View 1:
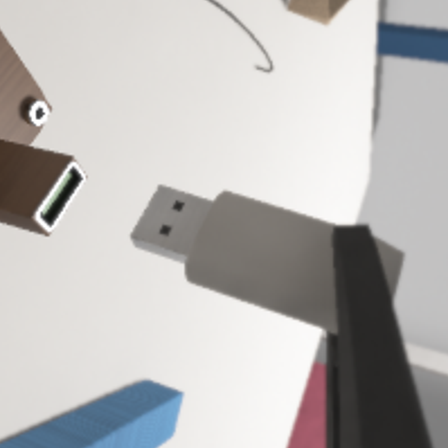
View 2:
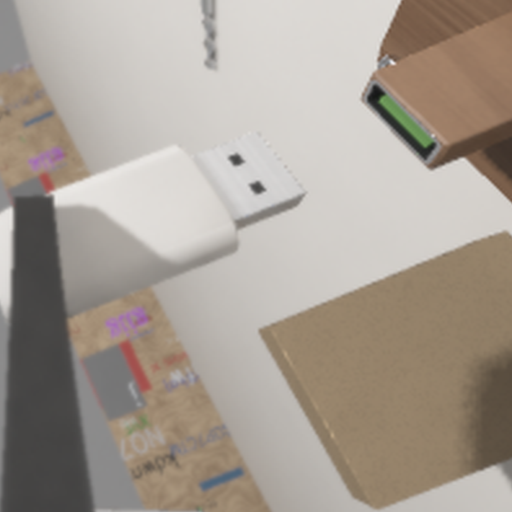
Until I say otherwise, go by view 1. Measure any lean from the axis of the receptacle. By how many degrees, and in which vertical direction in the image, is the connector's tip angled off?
3° up
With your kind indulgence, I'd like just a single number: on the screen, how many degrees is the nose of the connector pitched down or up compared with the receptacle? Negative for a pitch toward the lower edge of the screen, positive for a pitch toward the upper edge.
+3°
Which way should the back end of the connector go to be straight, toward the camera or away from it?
Toward the camera, by 6°.
